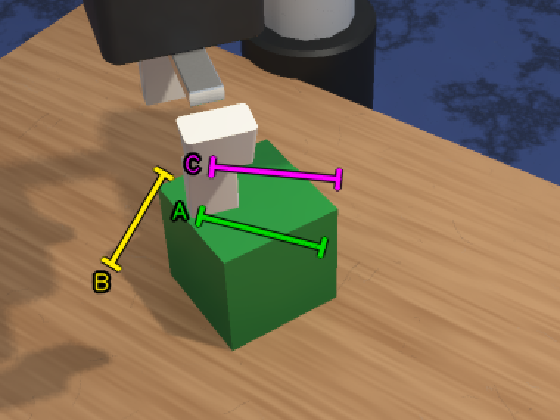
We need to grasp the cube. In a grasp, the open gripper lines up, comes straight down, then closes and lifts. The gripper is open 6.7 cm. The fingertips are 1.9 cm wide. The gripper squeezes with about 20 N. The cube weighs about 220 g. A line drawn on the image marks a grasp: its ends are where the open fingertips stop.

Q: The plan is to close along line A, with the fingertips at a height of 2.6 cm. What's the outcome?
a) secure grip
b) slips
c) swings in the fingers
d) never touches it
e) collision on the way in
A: e
